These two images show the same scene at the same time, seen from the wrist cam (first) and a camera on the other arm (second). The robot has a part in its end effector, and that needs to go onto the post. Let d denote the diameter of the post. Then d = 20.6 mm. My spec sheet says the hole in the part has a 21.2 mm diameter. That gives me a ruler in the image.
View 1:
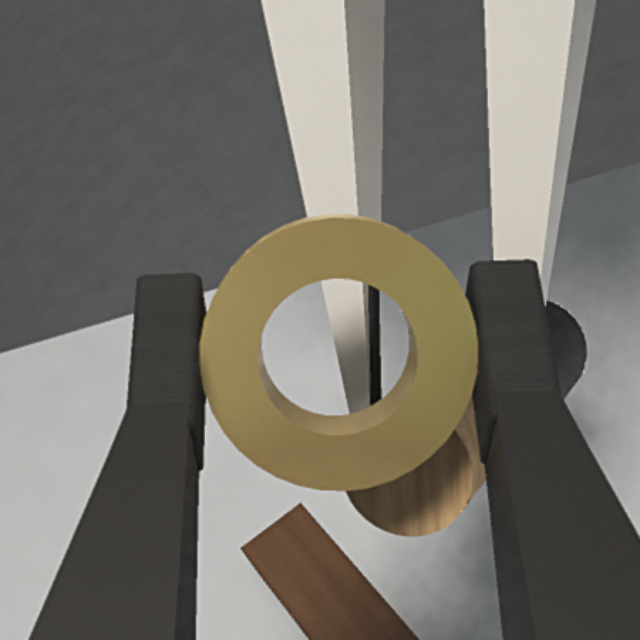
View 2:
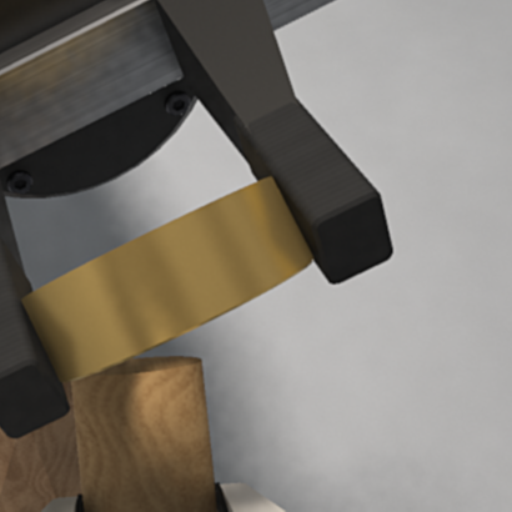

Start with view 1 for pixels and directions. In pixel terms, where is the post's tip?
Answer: (404,472)
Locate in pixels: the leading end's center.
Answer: (335,344)
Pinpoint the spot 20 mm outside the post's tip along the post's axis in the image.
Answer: (364,510)
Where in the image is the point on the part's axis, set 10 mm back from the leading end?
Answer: (337,355)
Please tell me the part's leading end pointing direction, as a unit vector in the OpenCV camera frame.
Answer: [0.07, -0.23, 0.97]
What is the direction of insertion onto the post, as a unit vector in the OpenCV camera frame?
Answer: [0.42, -0.22, 0.88]
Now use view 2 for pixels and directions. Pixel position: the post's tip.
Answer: (135,365)
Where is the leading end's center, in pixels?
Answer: (186,321)
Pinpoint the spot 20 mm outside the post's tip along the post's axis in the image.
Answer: (122,237)
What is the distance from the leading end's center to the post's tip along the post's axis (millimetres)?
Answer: 7.6
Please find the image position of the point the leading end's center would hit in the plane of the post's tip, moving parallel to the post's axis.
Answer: (192,378)
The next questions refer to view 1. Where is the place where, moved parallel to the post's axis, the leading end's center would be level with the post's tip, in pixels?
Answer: (351,336)
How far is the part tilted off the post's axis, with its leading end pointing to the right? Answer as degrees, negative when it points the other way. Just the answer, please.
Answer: -21
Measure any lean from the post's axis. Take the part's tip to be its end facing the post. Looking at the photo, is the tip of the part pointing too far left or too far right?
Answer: It's pointing too far left.
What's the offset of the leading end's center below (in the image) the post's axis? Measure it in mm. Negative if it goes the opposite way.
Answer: -20.1
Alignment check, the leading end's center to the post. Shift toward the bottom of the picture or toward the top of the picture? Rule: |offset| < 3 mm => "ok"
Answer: Down
